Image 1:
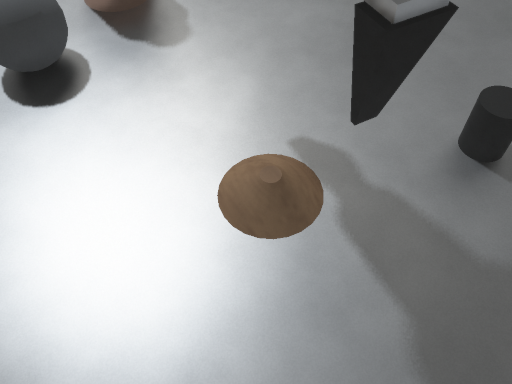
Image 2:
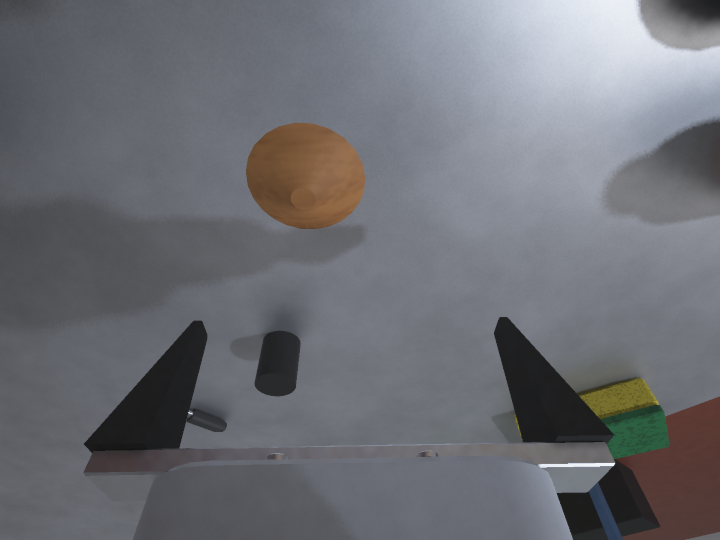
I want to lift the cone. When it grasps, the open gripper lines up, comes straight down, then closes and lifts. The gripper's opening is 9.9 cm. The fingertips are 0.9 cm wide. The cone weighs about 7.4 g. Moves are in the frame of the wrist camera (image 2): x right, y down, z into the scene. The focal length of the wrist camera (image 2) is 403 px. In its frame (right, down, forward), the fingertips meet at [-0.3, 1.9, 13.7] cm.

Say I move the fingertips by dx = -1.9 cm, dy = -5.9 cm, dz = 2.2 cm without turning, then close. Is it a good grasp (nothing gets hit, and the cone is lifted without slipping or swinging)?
No

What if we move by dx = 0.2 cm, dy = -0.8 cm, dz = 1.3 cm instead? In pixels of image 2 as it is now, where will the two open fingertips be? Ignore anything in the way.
[224, 301] and [490, 298]

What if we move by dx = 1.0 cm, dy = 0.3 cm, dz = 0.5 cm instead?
[238, 333] and [520, 330]

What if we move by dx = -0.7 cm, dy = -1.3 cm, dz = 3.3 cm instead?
[217, 285] and [453, 283]

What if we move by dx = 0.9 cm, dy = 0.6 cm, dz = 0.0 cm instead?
[231, 346] and [522, 342]
